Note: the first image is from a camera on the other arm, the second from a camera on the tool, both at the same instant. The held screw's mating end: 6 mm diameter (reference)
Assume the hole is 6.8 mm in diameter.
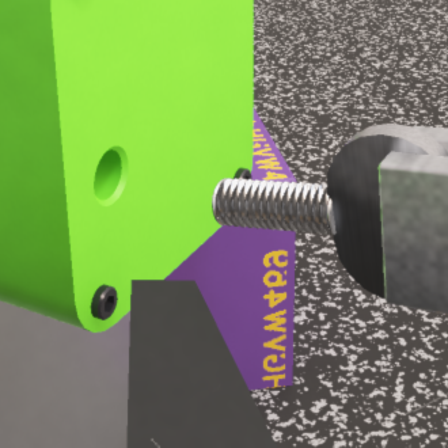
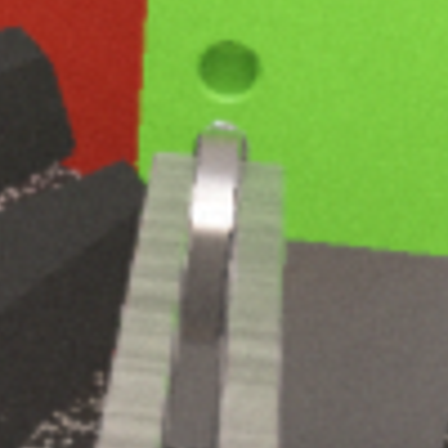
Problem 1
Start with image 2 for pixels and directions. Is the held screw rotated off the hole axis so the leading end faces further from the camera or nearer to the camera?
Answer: Further
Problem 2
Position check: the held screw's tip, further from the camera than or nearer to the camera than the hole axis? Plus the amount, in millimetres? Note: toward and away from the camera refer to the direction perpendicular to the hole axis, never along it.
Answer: Nearer, 0.1 mm
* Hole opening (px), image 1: [111, 175]
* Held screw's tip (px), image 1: [222, 201]
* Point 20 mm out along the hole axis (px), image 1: [247, 209]
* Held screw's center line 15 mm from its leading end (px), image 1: [335, 209]
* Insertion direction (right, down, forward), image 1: [-0.86, -0.18, 0.48]
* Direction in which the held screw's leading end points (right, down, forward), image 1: [-0.84, -0.02, 0.54]
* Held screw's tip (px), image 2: [221, 147]
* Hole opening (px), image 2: [228, 72]
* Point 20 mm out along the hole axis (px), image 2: [218, 165]
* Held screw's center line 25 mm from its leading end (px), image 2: [209, 251]
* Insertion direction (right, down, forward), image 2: [0.06, -0.62, 0.78]
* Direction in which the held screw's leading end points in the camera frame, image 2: [0.04, -0.48, 0.88]
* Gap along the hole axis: 16.4 mm
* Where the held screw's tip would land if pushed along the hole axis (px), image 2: [230, 72]
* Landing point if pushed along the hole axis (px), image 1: [112, 174]
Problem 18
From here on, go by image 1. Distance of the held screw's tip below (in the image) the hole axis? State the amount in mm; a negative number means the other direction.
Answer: -0.2
